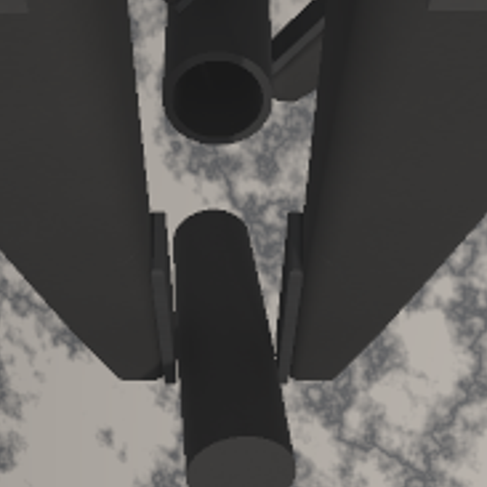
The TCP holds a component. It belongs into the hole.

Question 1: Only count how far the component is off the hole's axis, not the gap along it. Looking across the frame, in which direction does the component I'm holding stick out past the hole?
To the left.
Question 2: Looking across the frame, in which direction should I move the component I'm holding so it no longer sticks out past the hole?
To the right.
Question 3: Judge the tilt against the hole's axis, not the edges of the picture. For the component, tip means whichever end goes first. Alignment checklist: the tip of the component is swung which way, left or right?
left
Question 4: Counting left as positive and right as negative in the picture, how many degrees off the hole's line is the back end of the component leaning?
-5.1°
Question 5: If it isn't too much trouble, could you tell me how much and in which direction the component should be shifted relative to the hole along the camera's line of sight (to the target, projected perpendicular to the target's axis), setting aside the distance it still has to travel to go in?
7.4 mm toward the camera
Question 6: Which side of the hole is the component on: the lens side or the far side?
the far side
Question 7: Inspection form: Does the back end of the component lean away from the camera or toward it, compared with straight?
The back end leans 1.9° toward the camera.
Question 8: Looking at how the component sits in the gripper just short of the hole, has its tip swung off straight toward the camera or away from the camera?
Its tip has swung 1.9° away from the camera.
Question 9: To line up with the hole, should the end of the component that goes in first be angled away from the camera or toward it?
toward
